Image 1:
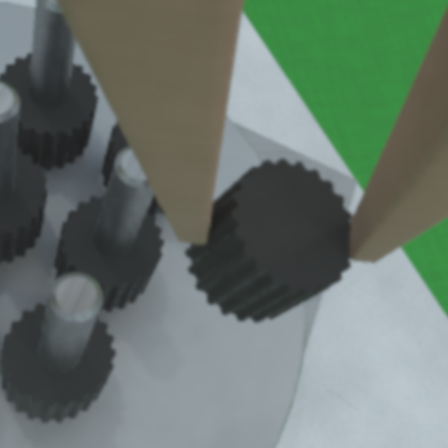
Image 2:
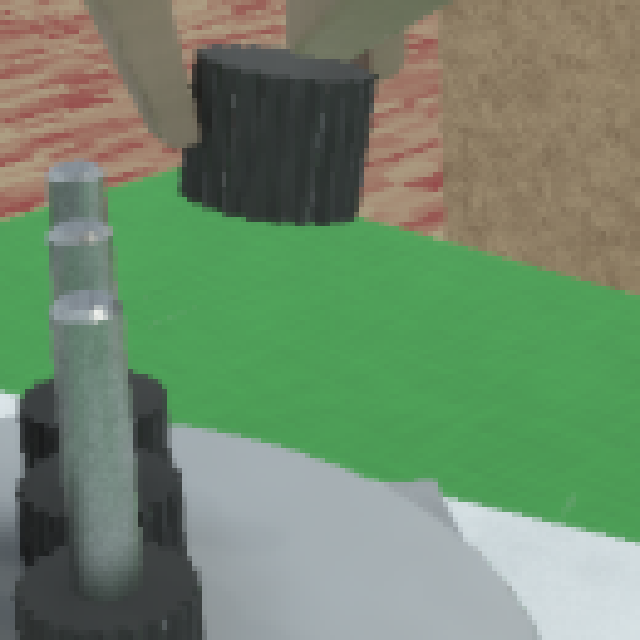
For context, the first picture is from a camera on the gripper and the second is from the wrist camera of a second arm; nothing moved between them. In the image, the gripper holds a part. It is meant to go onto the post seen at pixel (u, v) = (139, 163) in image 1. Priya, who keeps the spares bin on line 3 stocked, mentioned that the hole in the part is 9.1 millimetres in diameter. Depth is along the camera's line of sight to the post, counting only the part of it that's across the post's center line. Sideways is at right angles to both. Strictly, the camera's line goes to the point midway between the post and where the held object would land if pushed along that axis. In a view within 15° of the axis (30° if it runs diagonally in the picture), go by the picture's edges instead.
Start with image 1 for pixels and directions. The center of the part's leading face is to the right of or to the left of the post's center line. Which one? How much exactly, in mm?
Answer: Right, 24.8 mm

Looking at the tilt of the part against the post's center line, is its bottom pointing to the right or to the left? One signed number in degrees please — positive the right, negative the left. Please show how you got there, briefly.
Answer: Bottom at [245, 260]
10 mm back along its center line: [272, 240]
If it were straight, that would be at [262, 238]
The difference has a component of 10.7 px to the right
At about 5.98 px/mm, that's 10.7 / 5.98 = 1.8 mm
Its upper end leans asin(1.8 / 10) = 10° that way, so its bottom points to the left
Answer: -10

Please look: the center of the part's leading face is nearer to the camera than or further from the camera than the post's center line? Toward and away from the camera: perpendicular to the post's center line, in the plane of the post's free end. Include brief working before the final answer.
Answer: Image 1: bottom at [245, 260], post at [139, 163]
Image 2: bottom at [268, 201], post at [79, 226]
Let g be the gap along the axis, d the offset away from image 1's camera, and s the offset to the right in image 1
s ≈ 24.8 mm
In image 1 it looks -9.7 mm out along the axis: 0.49 g + 0.86 d - 0.15 s = -9.7
In image 2 it looks 1.3 mm out along the axis: 0.95 g + 0.31 d - 0.02 s = 1.3
Solving: g = 5.1 mm, d = -9.9 mm
Answer: Nearer
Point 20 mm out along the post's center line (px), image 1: [160, 106]
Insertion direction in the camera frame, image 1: [-0.34, 0.38, 0.86]
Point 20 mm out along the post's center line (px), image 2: [68, 80]
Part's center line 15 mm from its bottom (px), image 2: [283, 85]
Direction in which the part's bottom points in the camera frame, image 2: [-0.11, 0.98, 0.14]
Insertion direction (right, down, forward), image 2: [0.07, 0.98, 0.19]
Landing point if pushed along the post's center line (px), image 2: [270, 241]
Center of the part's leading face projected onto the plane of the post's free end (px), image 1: [237, 270]

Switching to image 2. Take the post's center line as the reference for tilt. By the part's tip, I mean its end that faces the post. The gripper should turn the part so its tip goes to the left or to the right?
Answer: So the tip goes to the right.

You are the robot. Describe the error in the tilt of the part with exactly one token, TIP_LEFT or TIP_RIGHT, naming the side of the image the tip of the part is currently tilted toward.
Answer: TIP_LEFT
